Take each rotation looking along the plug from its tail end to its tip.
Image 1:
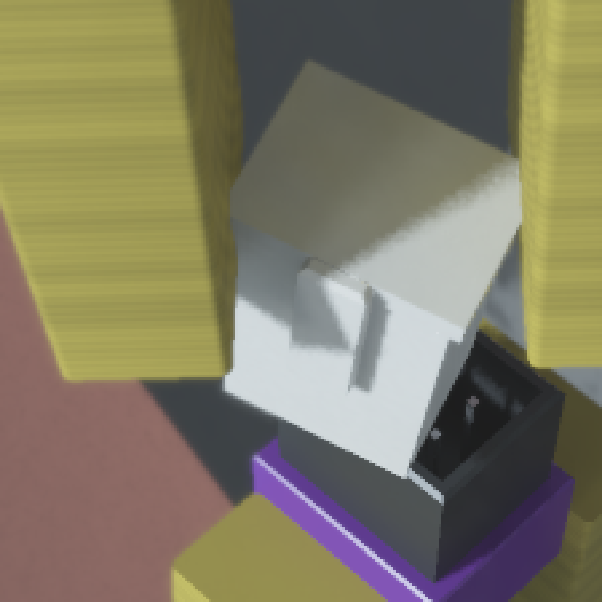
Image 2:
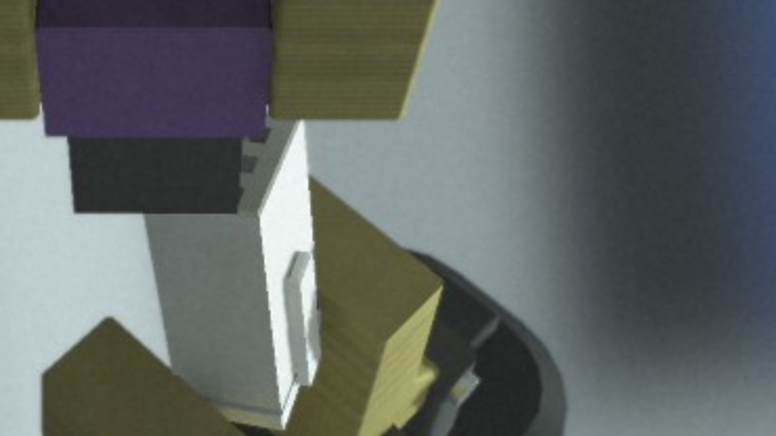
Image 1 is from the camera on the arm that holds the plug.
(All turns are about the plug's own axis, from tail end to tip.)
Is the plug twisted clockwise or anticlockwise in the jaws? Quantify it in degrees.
clockwise, 27°
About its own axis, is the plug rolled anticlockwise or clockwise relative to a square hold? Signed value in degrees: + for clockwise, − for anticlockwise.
+27
